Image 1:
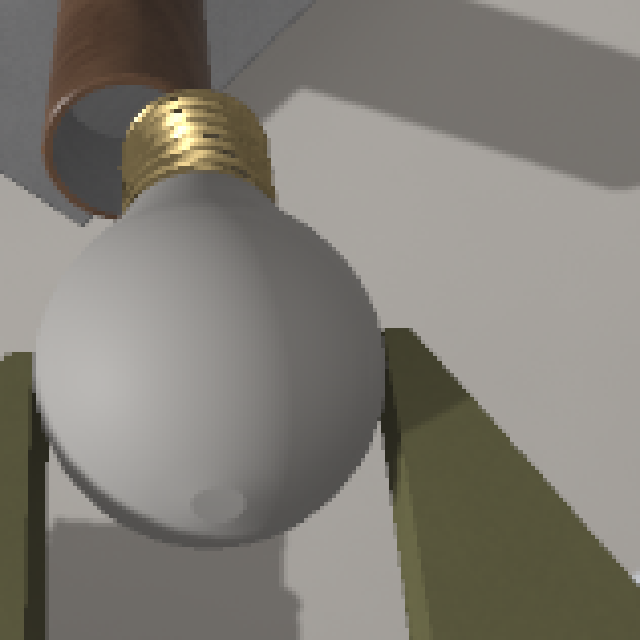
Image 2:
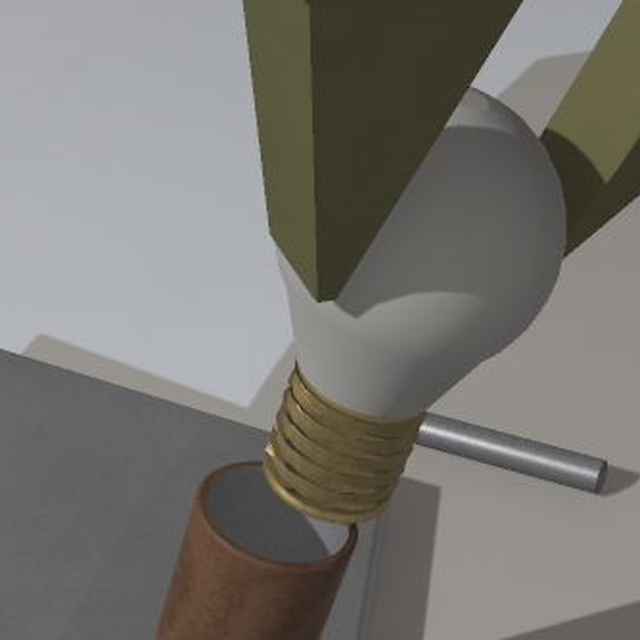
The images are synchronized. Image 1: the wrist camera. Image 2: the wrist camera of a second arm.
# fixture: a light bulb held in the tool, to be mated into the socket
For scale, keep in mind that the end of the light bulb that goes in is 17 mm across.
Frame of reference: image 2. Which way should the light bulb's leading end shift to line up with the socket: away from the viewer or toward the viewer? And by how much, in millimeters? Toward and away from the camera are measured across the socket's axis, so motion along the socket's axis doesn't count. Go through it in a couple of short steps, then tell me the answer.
Image 2: leading end at (326, 481), socket at (278, 512)
Image 1: leading end at (195, 148), socket at (128, 151)
Let g be the gap along the axis, d the offset away from image 2's camera, and s the offset to the right in image 2
s ≈ 4.2 mm
In image 2 it looks 5.5 mm out along the axis: 0.79 g + 0.61 d - 0.01 s = 5.5
In image 1 it looks -0.5 mm out along the axis: 0.54 g - 0.62 d + 0.57 s = -0.5
Solving: g = 2.0 mm, d = 6.4 mm
=> toward, 6.4 mm
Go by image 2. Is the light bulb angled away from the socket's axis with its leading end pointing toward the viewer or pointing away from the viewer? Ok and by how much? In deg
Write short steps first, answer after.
If it were straight, the light bulb would be seen about 54° from end-on
It's seen about 53° from end-on
Its tail end leans 54 - 53 = 1° toward the viewer, so its leading end points away from the viewer
=> away, 1 degree
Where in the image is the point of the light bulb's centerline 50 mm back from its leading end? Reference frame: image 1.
(217, 483)
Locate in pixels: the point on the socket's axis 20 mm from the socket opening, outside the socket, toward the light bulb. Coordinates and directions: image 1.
(127, 257)
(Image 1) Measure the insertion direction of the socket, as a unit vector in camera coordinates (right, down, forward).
[-0.05, -0.68, 0.73]
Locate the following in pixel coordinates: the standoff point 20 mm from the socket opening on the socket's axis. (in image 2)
(323, 380)
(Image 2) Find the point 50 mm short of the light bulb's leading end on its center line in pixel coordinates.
(460, 120)
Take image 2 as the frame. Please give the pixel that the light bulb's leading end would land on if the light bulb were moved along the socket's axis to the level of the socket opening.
(321, 493)
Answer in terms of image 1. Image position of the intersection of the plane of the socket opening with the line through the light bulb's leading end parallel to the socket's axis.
(194, 139)
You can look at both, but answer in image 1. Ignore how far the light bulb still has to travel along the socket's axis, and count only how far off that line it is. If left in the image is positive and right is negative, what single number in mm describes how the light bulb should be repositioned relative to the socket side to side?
+7.6 mm
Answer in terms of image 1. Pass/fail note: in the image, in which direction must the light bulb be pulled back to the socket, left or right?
Left
